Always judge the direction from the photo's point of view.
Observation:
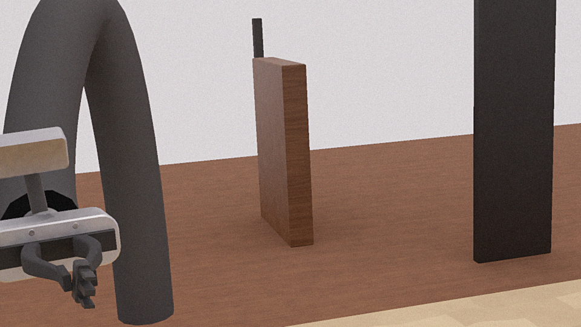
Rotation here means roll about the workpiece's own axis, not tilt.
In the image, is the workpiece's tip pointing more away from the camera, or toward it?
toward
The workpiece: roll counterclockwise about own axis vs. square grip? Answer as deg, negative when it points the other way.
-9
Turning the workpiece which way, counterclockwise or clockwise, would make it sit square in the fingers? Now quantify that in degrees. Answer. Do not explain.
counterclockwise, 9°
